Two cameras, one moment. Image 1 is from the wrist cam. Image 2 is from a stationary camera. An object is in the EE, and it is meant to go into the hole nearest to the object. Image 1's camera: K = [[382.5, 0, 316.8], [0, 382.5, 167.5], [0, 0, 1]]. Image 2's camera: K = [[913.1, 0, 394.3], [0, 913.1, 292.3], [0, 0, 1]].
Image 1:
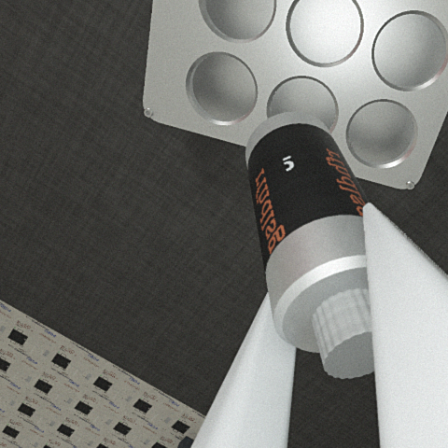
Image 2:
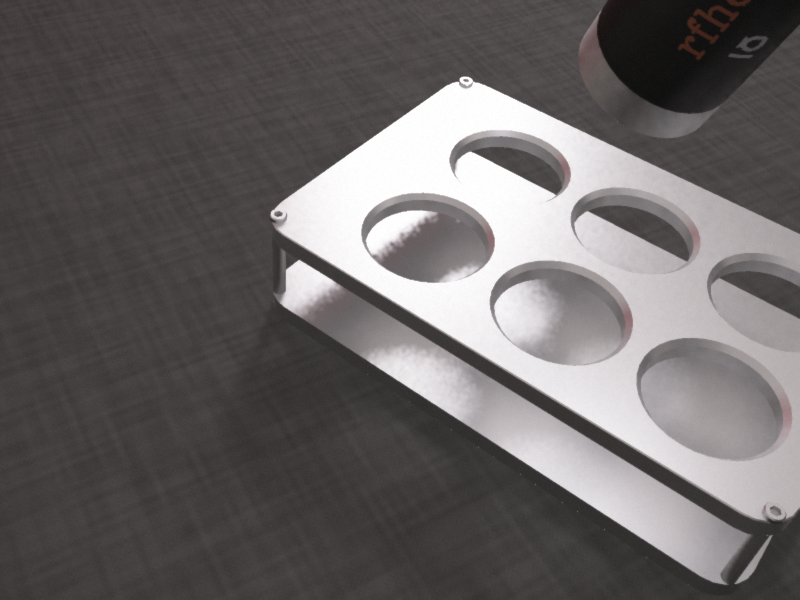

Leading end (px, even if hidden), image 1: [289, 149]
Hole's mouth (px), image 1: [302, 112]
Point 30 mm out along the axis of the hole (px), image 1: [297, 123]
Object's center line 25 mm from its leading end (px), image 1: [300, 182]
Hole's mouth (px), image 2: [561, 310]
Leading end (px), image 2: [642, 80]
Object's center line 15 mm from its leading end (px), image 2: [672, 43]
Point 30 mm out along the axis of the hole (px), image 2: [581, 244]
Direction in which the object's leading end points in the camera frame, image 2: [-0.26, 0.41, 0.87]
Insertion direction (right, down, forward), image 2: [-0.08, 0.70, 0.71]
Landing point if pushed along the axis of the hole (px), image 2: [571, 306]
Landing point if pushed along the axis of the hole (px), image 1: [306, 107]
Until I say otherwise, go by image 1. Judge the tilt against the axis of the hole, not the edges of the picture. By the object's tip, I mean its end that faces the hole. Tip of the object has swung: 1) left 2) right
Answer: 1
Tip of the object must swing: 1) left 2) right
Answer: 2
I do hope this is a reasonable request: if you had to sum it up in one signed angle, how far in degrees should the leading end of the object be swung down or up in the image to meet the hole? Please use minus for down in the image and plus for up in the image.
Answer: -13°
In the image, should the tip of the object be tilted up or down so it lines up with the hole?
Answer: down
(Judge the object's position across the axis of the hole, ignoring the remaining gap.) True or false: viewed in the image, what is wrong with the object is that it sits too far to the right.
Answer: True
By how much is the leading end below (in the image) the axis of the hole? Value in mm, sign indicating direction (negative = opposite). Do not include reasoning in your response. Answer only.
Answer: -3.1
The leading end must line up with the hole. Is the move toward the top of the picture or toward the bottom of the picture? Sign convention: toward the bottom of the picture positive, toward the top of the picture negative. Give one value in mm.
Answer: 3.1
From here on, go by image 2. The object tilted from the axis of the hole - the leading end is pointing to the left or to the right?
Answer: Left
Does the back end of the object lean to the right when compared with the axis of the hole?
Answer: Yes
